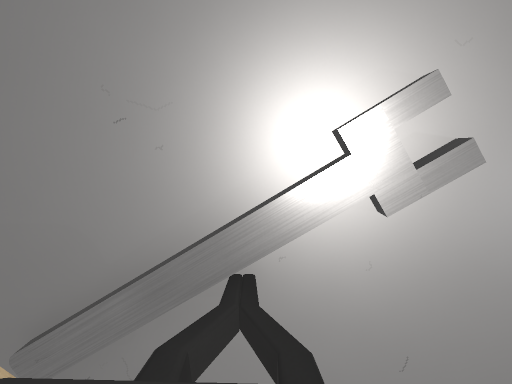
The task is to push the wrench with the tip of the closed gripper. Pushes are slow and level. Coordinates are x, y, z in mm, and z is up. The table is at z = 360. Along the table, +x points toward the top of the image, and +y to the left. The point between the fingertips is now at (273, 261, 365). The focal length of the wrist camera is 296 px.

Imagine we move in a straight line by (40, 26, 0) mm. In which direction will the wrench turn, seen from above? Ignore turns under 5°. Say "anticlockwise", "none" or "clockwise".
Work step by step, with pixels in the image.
The push goes from (243, 287) to (173, 188).
In the image, it goes mostly up.
The center of mass is at (240, 242).
The push's line passes left of the center of mass.
Pushing up, left of the center of mass, turns it clockwise.
Answer: clockwise

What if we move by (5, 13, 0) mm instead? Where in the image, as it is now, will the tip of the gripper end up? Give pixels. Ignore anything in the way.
(210, 276)

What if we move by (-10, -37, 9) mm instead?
(340, 327)

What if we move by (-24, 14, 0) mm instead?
(208, 342)
